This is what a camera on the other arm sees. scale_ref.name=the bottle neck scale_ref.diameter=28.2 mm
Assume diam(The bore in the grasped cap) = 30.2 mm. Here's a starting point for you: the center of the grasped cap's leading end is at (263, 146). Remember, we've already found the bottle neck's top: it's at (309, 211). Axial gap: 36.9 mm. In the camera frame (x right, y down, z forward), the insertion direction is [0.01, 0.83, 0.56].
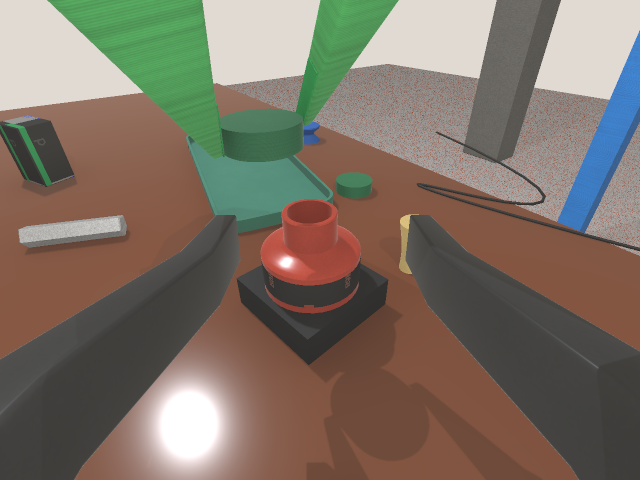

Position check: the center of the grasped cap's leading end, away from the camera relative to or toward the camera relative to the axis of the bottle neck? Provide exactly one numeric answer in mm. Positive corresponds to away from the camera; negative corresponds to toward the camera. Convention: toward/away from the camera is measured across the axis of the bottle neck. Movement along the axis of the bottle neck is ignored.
-8.1

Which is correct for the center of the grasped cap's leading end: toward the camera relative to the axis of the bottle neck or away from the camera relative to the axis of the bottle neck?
Toward
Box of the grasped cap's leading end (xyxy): [222, 134, 303, 162]
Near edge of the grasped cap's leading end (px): (261, 162)
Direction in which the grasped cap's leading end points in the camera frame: [0.01, 0.83, 0.56]
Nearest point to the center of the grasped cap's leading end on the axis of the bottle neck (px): (307, 138)
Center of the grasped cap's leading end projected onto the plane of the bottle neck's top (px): (271, 222)
